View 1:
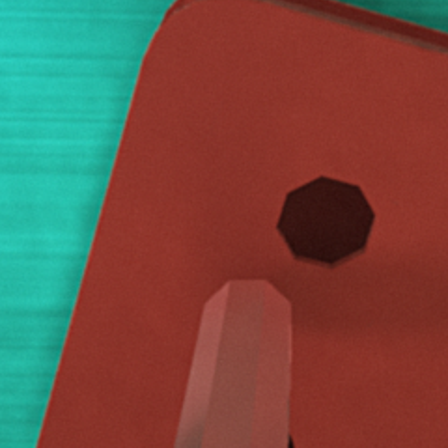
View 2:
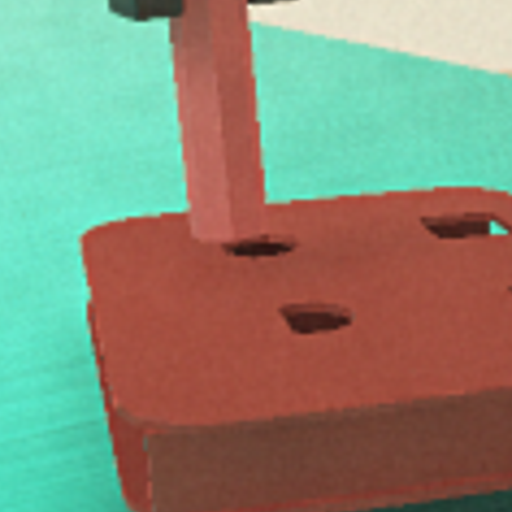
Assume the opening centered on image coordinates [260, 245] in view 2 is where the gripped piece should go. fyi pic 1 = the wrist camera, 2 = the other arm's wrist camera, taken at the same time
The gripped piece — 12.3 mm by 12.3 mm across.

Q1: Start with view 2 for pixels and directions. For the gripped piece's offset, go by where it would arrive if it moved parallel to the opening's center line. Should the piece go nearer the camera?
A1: No

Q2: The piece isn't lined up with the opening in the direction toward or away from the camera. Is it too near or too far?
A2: Too near

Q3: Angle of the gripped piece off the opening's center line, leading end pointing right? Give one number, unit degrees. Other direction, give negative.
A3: 2

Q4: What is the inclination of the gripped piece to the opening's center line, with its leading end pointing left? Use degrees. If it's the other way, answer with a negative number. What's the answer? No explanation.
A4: -2
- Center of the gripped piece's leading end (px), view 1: (248, 320)
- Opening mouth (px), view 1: (326, 223)
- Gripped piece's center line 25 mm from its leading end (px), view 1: (235, 428)
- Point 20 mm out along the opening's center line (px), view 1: (332, 291)
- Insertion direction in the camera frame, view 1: [-0.02, -0.22, 0.98]
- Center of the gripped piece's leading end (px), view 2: (230, 231)
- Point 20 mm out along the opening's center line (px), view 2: (254, 138)
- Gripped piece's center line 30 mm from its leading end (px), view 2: (212, 57)
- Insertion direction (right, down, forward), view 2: [0.07, 0.92, 0.38]
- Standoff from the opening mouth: 7.4 mm
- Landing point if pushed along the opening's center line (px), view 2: (232, 272)
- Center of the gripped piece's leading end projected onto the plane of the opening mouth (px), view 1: (250, 293)

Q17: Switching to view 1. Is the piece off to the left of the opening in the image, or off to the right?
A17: It's off to the left.

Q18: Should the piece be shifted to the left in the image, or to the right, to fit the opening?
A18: It should be shifted to the right.
